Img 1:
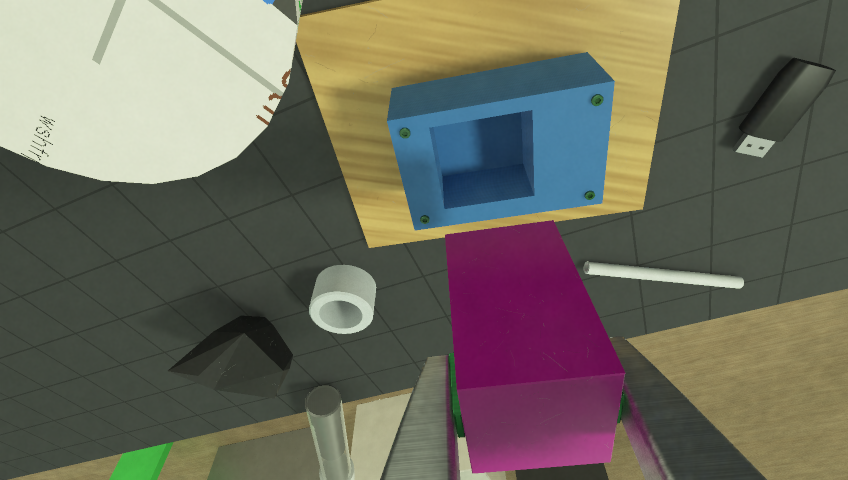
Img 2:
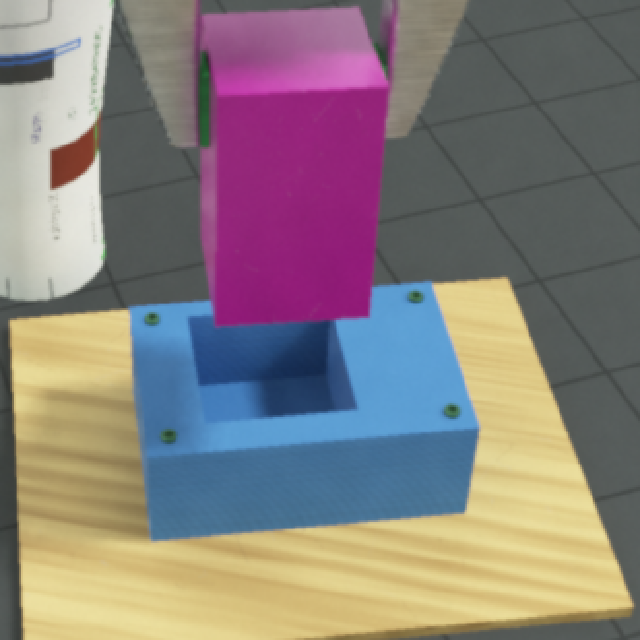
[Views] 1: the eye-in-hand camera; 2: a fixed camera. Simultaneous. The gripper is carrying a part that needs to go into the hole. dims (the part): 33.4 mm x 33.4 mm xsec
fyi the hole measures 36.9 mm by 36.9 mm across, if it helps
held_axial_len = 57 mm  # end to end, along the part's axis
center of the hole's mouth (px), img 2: x=270, y=361
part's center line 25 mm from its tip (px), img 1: x=514, y=323
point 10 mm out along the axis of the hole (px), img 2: x=271, y=332
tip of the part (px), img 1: x=501, y=268
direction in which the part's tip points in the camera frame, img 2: [0.01, 0.80, 0.60]
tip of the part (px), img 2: x=282, y=276
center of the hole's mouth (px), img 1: x=484, y=163
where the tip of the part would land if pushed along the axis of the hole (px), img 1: x=486, y=196
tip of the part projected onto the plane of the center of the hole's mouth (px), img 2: x=277, y=406
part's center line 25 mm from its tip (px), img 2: x=286, y=182
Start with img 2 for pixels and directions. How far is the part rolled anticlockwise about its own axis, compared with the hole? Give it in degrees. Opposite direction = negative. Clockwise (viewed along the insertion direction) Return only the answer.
-1.4
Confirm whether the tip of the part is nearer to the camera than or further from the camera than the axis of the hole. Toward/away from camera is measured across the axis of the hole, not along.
nearer
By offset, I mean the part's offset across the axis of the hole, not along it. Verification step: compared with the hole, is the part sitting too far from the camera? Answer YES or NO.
NO
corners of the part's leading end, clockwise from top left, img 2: x=200, y=237, x=344, y=229, x=370, y=318, x=215, y=327
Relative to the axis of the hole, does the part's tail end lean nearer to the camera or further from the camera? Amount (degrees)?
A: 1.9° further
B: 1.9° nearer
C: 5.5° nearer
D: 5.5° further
D
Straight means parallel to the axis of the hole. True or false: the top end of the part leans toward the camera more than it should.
False
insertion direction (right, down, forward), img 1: [0.00, -0.64, 0.76]
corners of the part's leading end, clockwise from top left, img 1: x=444, y=233, x=553, y=219, x=552, y=299, x=456, y=310
